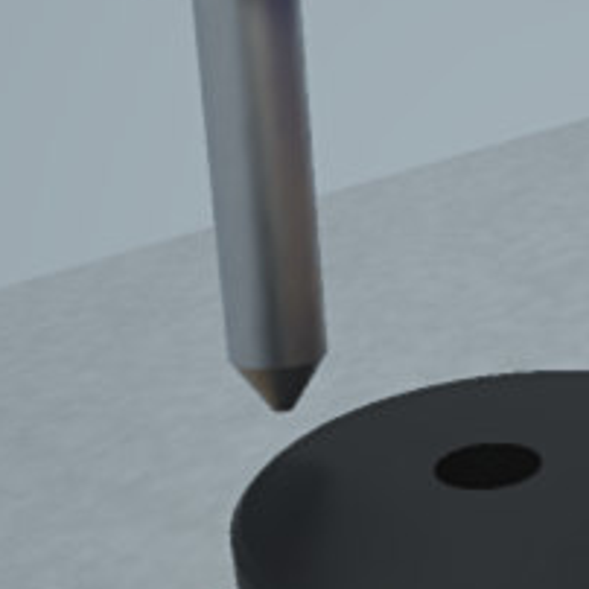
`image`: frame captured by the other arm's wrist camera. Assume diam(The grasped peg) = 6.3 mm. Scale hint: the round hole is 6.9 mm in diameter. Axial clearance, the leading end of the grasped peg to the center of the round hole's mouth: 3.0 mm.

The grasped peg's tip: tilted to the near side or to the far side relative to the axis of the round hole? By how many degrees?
Near side, 3 degrees
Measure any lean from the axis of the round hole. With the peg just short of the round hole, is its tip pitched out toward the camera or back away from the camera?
Out toward the camera
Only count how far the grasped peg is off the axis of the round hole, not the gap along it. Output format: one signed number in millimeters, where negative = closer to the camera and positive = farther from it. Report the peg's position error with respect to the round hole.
6.2
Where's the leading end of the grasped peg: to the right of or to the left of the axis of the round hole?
Left
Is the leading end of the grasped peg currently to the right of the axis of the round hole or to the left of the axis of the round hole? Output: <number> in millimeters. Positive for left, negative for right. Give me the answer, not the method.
12.5
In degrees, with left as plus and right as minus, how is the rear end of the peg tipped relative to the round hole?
-2°
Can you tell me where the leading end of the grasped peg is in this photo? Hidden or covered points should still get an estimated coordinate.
(283, 408)
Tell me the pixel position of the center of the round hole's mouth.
(488, 465)
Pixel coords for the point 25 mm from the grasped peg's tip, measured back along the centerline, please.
(248, 17)
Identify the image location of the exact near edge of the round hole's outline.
(494, 489)
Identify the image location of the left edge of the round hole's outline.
(433, 472)
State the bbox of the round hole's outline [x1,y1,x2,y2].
[433, 442, 542, 490]
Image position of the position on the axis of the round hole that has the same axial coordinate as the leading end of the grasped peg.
(484, 421)
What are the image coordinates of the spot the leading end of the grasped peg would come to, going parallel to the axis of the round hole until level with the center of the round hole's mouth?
(288, 450)
